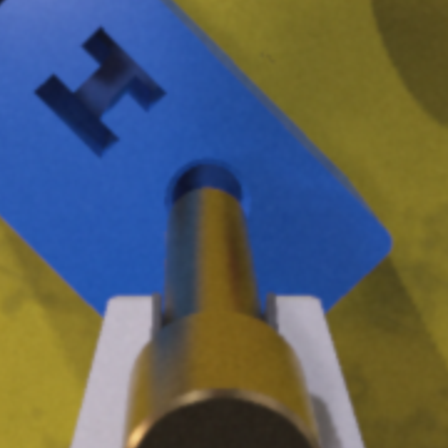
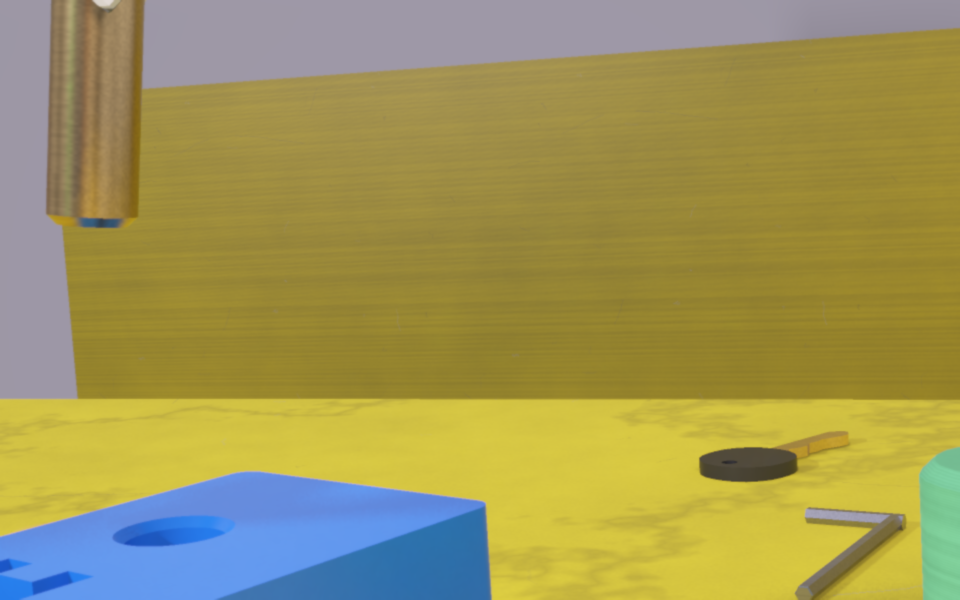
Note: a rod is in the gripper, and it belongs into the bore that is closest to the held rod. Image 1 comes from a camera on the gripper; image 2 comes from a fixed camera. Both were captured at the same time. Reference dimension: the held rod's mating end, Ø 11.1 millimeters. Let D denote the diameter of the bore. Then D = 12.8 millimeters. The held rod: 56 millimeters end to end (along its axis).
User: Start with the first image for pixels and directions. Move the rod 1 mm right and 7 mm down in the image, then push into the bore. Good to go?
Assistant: Not yet. Tilt the rod's rear end 6° up in the image, pivoting on its tip. Then make that move, and slide it straight in.
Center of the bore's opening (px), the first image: [207, 200]
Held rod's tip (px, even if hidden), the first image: [206, 223]
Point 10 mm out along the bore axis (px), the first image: [209, 215]
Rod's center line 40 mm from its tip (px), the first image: [216, 381]
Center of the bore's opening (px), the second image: [174, 530]
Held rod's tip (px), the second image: [91, 225]
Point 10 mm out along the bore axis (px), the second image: [167, 452]
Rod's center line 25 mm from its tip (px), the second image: [97, 18]
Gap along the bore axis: 39 mm
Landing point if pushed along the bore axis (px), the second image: [119, 537]
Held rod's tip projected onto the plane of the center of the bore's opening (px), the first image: [201, 163]
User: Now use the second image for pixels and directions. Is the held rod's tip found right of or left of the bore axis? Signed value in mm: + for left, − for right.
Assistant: 7
